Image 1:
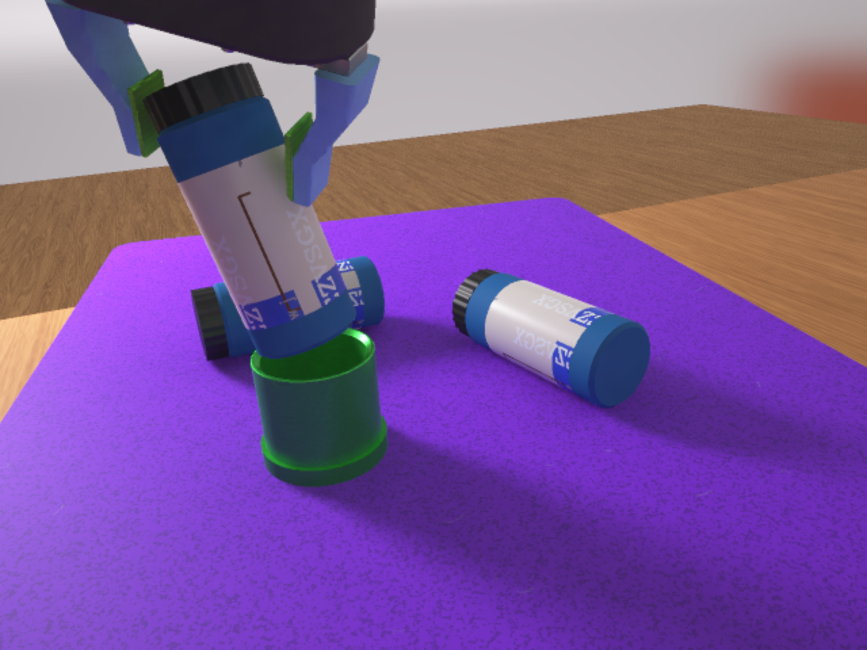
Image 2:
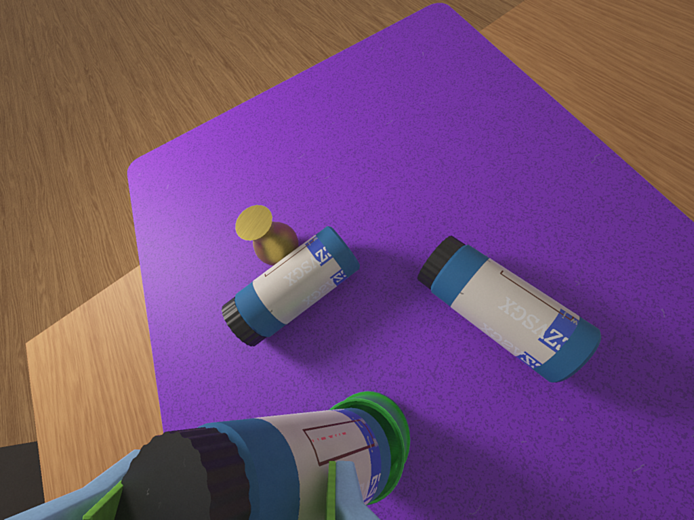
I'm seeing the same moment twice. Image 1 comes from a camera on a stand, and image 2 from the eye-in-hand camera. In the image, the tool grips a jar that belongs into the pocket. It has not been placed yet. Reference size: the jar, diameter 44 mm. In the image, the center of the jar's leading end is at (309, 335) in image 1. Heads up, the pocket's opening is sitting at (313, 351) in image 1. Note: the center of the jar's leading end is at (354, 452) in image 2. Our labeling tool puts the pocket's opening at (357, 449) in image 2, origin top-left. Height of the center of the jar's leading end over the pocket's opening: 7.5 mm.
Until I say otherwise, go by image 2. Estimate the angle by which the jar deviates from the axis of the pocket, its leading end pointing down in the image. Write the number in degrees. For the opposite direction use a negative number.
2
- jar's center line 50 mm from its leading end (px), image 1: (260, 224)
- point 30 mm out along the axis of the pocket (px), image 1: (304, 285)
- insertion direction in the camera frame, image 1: [0.05, 0.91, 0.42]
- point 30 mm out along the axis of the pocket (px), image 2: (346, 463)
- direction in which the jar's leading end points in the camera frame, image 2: [0.49, 0.34, 0.81]
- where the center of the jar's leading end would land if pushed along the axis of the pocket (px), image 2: (356, 449)
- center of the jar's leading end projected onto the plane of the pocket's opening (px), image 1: (311, 351)
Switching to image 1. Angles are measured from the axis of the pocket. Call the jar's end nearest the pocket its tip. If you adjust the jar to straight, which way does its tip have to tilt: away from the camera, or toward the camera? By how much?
Away from the camera, 9 degrees
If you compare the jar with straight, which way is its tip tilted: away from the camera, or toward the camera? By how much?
Toward the camera, 9 degrees
